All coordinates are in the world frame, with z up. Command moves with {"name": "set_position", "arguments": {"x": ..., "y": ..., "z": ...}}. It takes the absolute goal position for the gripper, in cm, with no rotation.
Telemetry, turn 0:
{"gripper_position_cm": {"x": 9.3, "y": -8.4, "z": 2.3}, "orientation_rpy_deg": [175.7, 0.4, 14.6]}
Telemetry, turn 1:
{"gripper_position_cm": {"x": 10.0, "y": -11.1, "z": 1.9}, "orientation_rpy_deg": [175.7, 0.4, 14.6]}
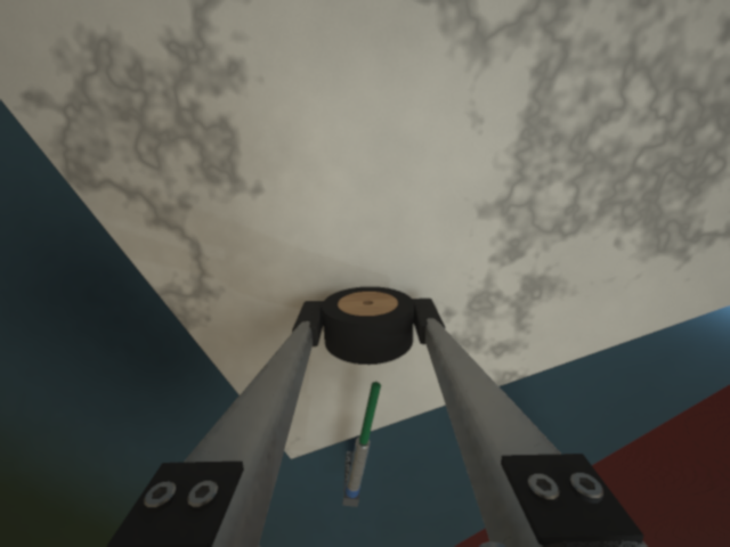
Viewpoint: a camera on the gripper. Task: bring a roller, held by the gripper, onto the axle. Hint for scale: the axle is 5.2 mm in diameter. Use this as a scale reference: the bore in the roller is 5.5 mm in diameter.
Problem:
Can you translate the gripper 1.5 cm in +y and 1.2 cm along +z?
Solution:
{"name": "set_position", "arguments": {"x": 10.0, "y": -9.6, "z": 3.1}}

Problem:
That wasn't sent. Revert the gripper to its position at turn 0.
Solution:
{"name": "set_position", "arguments": {"x": 9.3, "y": -8.4, "z": 2.3}}
